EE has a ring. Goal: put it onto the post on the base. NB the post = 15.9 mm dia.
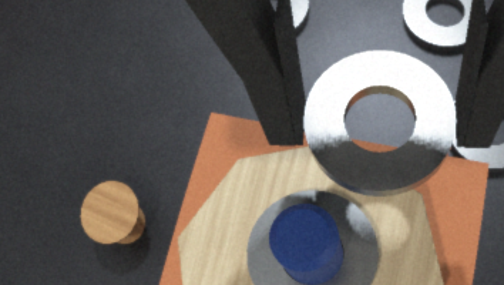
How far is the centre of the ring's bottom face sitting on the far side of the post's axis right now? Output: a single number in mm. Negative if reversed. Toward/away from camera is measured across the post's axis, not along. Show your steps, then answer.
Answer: Leading end at (379, 125), post at (302, 235)
Gap along the axis ≈ 3.4 mm
Pushed straight on, it lands at (379, 131)
Its miss has a component of 91.5 px farther from the camera
Scale that way ≈ 4.16 px/mm
Offset = 91.5 / 4.16 = 22.0 mm
Answer: 22.0

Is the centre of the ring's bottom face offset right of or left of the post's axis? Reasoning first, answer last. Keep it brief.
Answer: Leading end at (379, 125), post at (302, 235)
Gap along the axis ≈ 3.4 mm
Pushed straight on, it lands at (379, 131)
Its miss has a component of 92.4 px right
Scale that way ≈ 4.38 px/mm
Offset = 92.4 / 4.38 = 21.1 mm
Answer: right

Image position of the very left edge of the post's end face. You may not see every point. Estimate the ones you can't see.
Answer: (276, 239)

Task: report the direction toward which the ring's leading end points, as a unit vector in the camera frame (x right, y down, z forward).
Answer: [0.02, 0.42, 0.91]

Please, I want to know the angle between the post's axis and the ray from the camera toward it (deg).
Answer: 14
